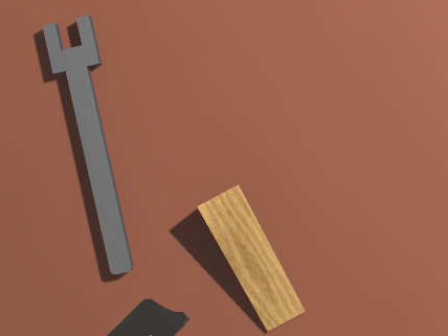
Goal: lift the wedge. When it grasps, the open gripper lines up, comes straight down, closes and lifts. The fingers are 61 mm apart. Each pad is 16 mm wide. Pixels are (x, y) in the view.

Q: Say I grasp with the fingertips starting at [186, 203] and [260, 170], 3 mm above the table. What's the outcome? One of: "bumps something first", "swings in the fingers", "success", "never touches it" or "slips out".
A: success
